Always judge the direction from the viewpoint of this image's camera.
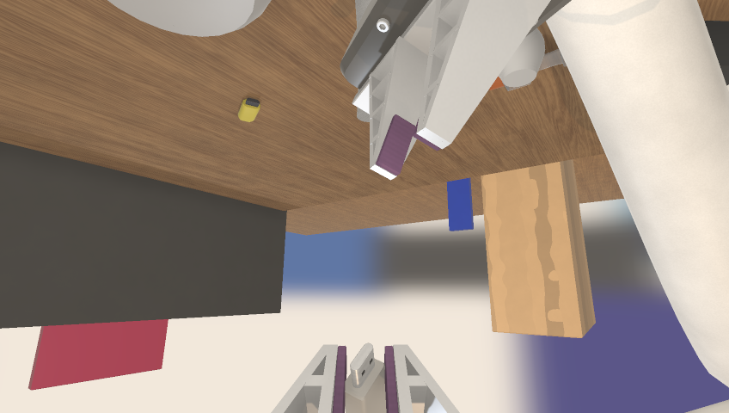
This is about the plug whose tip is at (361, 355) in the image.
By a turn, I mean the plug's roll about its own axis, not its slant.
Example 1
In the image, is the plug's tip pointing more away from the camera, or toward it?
Toward

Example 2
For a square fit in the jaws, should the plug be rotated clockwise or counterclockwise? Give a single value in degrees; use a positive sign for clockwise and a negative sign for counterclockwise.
-31.3
